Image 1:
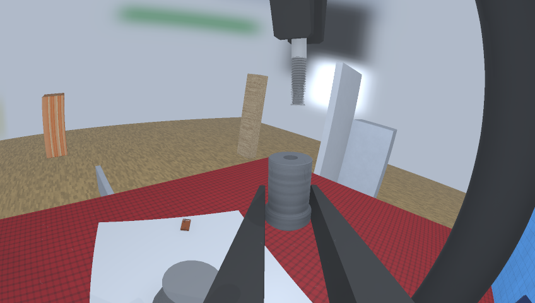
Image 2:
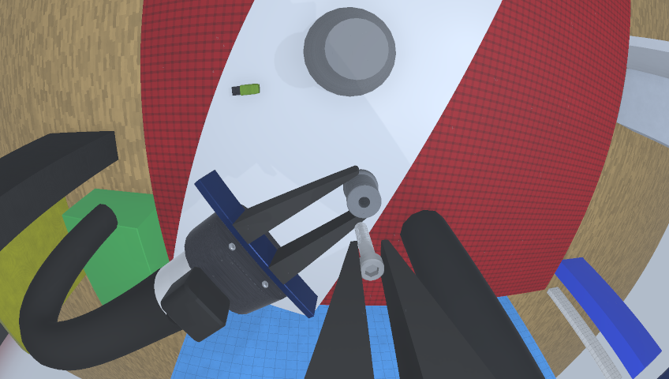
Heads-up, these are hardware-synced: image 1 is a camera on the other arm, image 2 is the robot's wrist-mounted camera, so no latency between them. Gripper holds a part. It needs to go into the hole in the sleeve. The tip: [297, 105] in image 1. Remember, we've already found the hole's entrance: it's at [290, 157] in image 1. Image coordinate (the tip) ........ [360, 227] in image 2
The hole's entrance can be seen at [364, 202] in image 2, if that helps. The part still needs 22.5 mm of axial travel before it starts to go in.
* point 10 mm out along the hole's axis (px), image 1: [291, 134]
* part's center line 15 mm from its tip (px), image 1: [298, 66]
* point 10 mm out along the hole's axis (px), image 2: [365, 209]
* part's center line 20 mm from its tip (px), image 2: [366, 248]
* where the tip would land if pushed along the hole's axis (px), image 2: [357, 209]
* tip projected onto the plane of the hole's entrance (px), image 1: [295, 161]
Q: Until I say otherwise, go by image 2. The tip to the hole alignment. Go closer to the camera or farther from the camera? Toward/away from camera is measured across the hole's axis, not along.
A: closer
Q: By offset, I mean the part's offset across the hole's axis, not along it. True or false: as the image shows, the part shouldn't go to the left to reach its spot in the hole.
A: True
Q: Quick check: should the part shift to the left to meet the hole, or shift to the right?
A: It should shift to the right.
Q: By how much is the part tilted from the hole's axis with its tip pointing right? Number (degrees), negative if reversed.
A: -2
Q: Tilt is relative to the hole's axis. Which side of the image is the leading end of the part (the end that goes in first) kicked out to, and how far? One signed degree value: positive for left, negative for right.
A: 2°
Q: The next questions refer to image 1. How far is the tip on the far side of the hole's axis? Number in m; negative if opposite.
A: -0.0049
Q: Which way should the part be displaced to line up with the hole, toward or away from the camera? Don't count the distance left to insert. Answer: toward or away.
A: away
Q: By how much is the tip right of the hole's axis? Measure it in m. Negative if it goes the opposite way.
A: 0.0022
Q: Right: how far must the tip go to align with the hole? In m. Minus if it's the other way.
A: -0.0022
